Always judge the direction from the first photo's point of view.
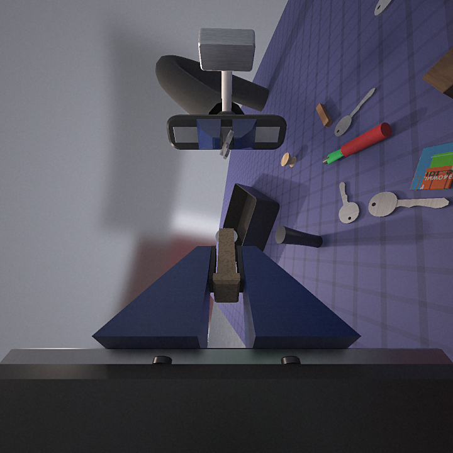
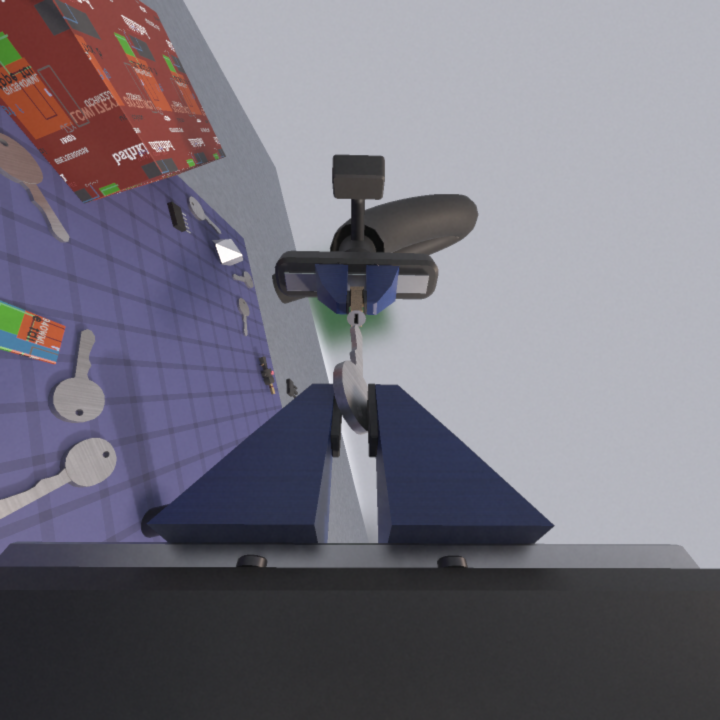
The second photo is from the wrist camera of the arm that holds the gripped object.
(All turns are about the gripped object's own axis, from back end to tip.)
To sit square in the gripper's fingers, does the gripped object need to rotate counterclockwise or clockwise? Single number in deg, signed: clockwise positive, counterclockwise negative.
-27.7

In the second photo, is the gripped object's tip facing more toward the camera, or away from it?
away
